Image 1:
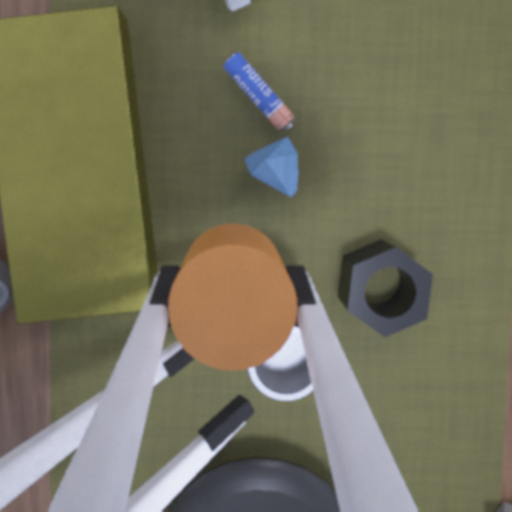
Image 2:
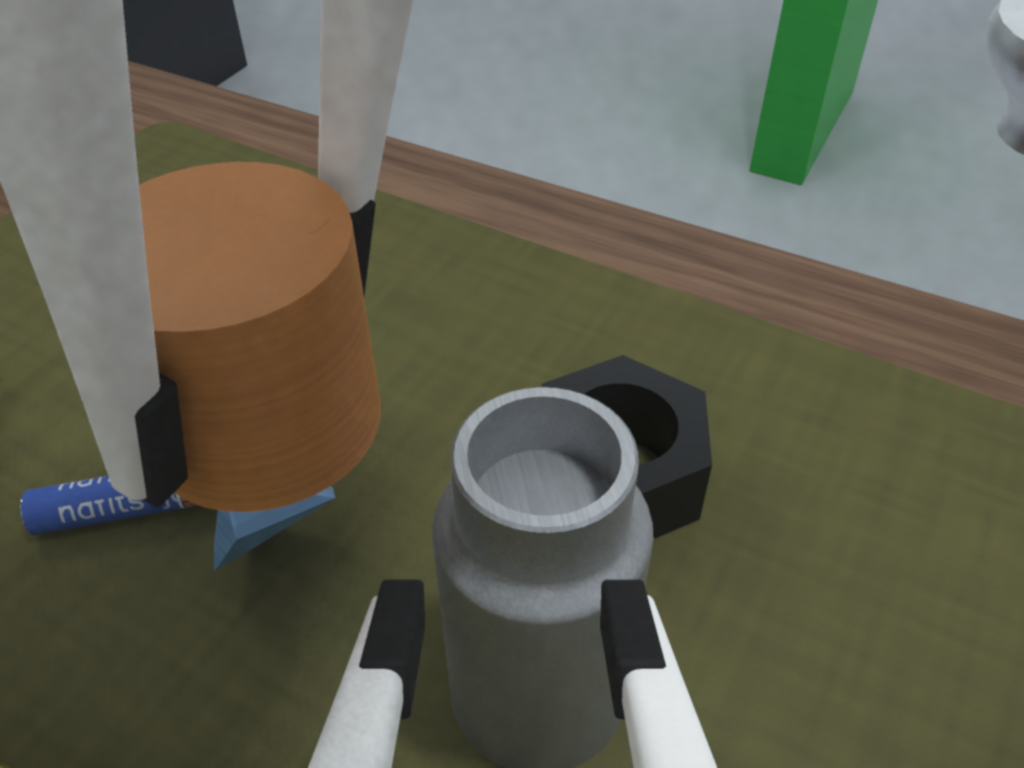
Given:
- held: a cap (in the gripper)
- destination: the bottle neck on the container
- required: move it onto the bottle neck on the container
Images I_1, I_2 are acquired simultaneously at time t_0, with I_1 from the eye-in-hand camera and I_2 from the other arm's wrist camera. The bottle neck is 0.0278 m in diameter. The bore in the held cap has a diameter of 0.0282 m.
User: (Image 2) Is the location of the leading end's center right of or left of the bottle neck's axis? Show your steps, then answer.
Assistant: Leading end at [266, 420], bottle neck at [544, 452]
Gap along the axis ≈ 7.6 mm
Pushed straight on, it lands at [276, 454]
Its miss has a component of 266.1 px left
Scale that way ≈ 6.84 px/mm
Offset = 266.1 / 6.84 = 38.9 mm
Answer: Left
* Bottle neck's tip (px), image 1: [286, 363]
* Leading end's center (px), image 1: [232, 272]
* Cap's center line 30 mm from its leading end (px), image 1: [232, 305]
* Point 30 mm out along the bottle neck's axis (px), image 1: [300, 417]
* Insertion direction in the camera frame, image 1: [0.00, -0.05, 1.00]
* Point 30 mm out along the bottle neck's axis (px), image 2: [548, 297]
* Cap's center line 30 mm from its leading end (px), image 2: [216, 251]
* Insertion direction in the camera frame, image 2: [0.01, 0.70, 0.71]
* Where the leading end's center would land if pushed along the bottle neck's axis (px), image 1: [232, 266]
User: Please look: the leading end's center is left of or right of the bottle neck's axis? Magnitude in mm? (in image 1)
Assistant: Left, 12.8 mm
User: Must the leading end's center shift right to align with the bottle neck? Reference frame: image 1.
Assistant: Yes
